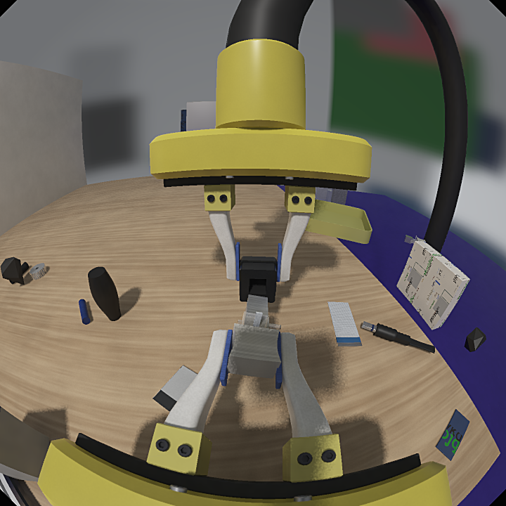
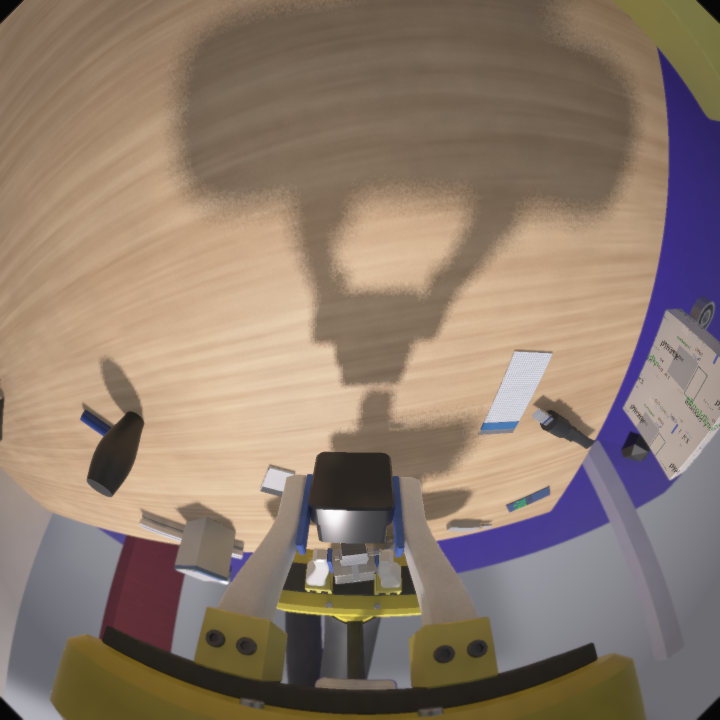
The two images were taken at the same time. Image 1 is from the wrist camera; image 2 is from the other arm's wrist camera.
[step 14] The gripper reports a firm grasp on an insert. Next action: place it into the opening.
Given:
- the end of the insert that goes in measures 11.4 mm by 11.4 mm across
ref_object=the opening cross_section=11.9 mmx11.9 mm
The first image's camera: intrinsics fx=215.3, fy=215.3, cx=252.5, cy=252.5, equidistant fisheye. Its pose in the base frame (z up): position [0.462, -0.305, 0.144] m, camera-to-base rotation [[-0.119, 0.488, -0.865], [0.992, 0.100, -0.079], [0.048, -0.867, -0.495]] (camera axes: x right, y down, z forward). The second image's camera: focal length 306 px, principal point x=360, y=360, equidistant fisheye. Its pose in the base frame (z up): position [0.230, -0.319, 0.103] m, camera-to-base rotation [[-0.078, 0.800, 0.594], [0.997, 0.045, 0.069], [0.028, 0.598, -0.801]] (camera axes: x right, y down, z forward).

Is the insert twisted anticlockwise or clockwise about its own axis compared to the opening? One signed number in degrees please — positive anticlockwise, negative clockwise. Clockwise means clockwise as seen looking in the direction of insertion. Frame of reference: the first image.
-9

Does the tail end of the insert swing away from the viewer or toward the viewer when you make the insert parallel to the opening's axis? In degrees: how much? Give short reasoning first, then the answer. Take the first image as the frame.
If it were straight, the insert would be seen about 31° from end-on
It's seen about 41° from end-on
Its tail end leans 41 - 31 = 10° away from the viewer, so its tip points toward the viewer
Answer: toward, 10°

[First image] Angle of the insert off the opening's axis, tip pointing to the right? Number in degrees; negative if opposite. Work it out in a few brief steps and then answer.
Tip at x=256, y=302
30 mm back along its center line: x=254, y=342
If it were straight, that would be at x=254, y=334
The difference has a component of 0.0 px to the right
At about 2.07 px/mm, that's 0.0 / 2.07 = 0.0 mm
Its tail end leans asin(0.0 / 30) = 0° that way
Answer: 0

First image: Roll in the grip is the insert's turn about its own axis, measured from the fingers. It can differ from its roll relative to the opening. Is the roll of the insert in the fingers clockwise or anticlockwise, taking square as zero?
clockwise
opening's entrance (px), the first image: x=257, y=286
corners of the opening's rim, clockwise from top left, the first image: x=249, y=278, x=266, y=279, x=265, y=294, x=248, y=293
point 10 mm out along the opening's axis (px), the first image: x=257, y=293
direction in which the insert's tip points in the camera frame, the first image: [0.05, -0.47, 0.88]
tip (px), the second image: x=353, y=544
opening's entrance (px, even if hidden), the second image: x=352, y=517
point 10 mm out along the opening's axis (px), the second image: x=353, y=530
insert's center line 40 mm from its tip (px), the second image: x=353, y=567
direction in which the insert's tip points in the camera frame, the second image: [0.01, -0.82, -0.57]
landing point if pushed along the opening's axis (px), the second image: x=352, y=517
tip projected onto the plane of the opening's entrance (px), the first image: x=257, y=286
